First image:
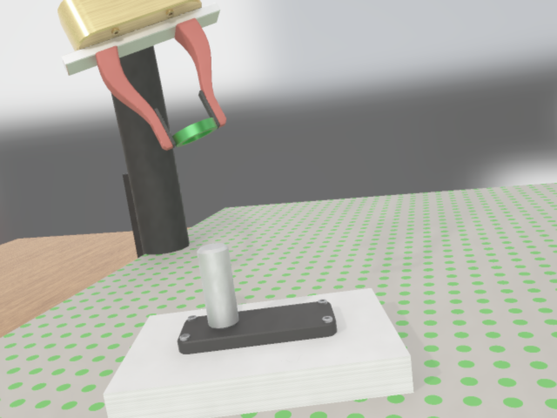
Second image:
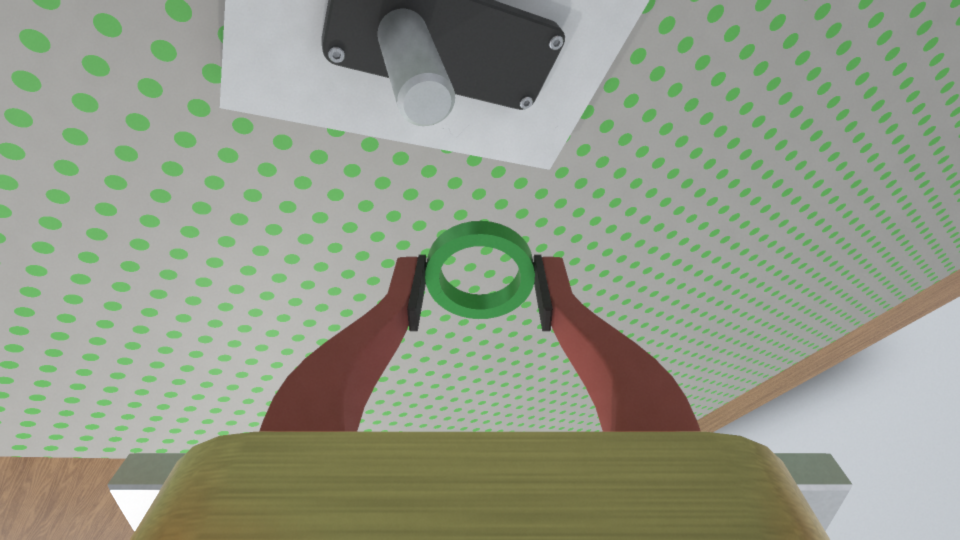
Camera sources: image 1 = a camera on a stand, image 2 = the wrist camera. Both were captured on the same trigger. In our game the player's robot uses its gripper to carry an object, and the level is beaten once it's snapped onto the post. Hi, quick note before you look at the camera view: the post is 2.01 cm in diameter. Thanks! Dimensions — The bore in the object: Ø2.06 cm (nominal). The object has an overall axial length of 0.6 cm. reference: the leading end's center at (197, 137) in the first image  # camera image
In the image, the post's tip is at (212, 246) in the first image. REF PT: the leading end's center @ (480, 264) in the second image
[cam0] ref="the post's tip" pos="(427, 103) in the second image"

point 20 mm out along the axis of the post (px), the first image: (207, 215)
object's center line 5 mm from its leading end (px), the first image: (193, 129)
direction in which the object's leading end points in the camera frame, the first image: [0.43, 0.90, 0.08]
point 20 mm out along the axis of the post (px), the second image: (440, 138)
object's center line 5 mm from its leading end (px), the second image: (480, 276)
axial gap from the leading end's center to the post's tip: 69.5 mm
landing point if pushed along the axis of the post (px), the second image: (428, 116)
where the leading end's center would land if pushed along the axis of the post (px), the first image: (214, 248)

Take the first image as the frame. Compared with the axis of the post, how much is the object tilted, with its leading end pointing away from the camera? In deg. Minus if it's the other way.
-8

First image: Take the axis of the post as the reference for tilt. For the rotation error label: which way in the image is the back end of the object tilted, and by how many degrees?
Left, 17°

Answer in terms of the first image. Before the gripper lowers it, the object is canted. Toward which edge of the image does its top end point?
Left

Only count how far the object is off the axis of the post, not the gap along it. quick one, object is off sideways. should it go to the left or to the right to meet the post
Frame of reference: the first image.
to the left

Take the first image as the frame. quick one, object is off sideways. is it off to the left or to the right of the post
to the right

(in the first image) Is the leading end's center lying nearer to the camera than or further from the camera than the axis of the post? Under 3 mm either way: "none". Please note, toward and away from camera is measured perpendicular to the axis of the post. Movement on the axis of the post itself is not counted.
nearer

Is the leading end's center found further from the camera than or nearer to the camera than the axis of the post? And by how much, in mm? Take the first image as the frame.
nearer, 5.0 mm
